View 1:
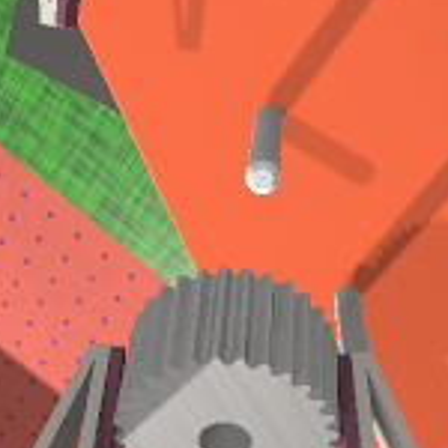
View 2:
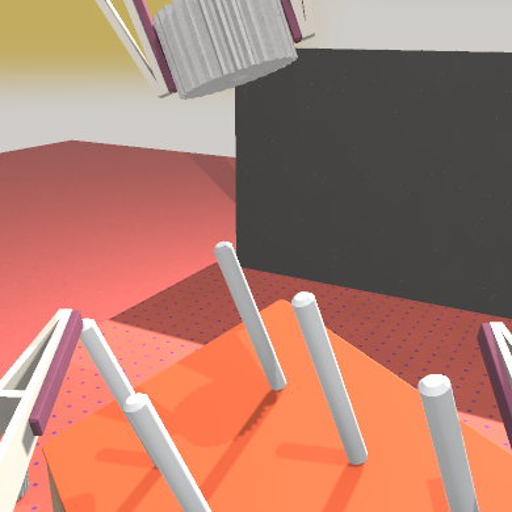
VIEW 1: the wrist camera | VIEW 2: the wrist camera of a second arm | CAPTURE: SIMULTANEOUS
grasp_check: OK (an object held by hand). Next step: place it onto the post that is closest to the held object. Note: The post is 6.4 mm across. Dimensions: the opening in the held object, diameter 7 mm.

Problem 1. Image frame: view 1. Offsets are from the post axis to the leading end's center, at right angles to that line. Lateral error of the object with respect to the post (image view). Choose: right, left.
Left
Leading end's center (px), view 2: [238, 78]

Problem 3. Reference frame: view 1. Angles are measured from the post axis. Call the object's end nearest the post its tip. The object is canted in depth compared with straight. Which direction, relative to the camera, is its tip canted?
Toward the camera

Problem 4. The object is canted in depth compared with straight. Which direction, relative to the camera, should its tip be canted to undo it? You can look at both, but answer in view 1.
Away from the camera

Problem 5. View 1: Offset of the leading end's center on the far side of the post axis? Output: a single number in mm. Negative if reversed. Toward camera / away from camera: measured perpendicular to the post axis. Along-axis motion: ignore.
11

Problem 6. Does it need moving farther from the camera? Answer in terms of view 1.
No.

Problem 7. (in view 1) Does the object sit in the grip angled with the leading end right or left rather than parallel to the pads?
Right
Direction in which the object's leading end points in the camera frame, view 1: [0.08, -0.64, 0.77]
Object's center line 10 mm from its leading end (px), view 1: [229, 397]
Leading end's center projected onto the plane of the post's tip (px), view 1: [247, 235]
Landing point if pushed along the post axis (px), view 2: [304, 272]
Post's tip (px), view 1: [262, 178]
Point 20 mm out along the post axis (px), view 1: [259, 206]
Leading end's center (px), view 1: [233, 347]
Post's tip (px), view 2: [301, 295]
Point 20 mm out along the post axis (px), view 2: [278, 231]
